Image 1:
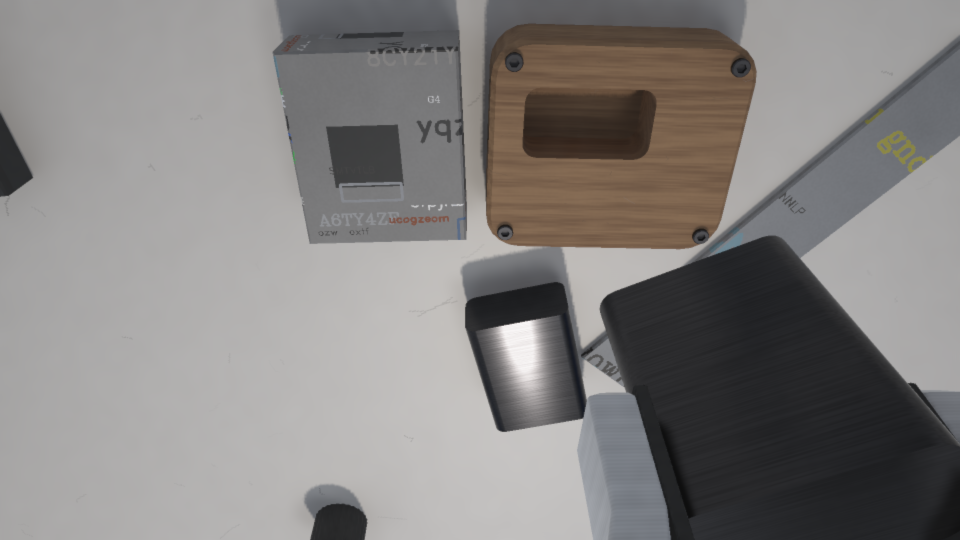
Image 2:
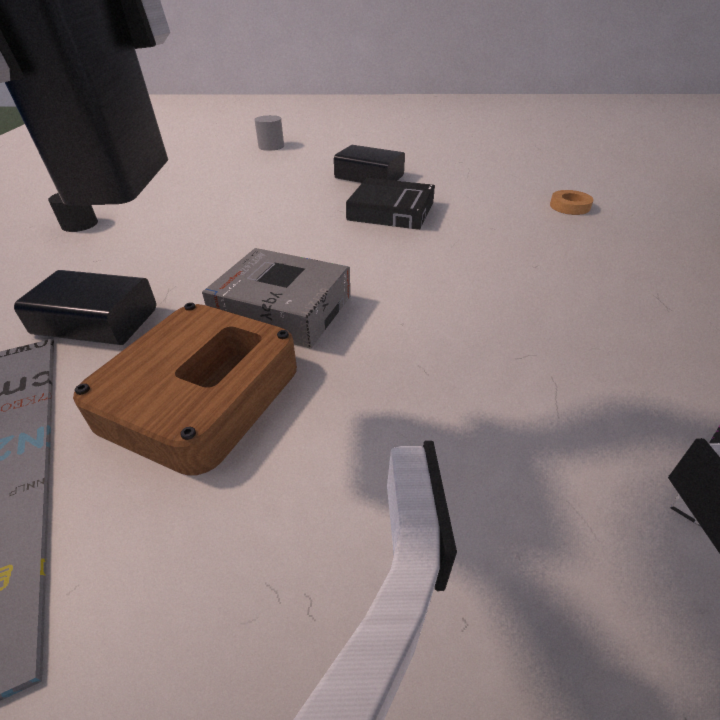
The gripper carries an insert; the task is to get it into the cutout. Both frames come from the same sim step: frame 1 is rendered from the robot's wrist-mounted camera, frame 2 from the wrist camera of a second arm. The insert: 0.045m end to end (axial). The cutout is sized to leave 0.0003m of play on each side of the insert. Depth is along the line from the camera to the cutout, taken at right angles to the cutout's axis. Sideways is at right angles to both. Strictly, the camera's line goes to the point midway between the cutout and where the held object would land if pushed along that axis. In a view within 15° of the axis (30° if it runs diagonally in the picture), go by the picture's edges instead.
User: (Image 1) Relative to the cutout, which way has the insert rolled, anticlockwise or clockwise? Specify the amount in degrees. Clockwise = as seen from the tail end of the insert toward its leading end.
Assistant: anticlockwise, 25°
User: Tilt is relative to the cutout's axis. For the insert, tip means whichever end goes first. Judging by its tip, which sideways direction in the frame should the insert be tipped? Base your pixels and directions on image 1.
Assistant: Right
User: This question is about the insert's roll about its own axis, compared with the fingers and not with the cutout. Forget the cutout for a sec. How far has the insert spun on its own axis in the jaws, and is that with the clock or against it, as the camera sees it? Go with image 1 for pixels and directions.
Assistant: 25 degrees against the clock
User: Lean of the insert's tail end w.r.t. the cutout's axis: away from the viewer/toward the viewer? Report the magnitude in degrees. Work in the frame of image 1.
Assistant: away, 1°
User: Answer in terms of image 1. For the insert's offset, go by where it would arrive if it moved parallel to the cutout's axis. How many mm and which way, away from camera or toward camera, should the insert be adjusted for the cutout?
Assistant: 11.8 mm toward the camera.
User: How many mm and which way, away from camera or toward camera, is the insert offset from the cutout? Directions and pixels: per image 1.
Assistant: 11.8 mm away from the camera.
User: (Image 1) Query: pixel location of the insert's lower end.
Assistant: (698, 304)
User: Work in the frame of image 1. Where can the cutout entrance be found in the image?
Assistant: (588, 124)
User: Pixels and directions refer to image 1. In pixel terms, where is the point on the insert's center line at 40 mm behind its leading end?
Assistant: (802, 492)
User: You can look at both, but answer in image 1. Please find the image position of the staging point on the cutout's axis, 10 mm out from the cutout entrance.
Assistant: (594, 139)
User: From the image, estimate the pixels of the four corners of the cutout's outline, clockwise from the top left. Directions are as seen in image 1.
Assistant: (525, 87), (659, 90), (647, 160), (521, 157)
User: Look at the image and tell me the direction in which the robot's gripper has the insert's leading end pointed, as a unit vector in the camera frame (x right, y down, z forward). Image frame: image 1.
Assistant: [-0.04, -0.54, 0.84]
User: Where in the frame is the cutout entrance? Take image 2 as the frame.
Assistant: (220, 354)
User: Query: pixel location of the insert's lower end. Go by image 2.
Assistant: (120, 178)
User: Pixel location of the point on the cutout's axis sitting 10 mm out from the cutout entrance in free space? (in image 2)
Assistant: (214, 334)
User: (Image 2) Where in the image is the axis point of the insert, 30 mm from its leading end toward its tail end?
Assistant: (69, 46)
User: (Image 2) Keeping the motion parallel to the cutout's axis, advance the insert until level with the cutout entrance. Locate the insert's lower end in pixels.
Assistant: (185, 365)
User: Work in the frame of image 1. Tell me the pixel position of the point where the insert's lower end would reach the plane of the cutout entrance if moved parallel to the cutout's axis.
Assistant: (624, 153)
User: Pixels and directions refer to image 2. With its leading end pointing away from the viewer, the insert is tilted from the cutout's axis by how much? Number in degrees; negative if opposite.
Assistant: 1
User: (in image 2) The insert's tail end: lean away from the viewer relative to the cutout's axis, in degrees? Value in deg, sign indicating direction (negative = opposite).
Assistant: -1
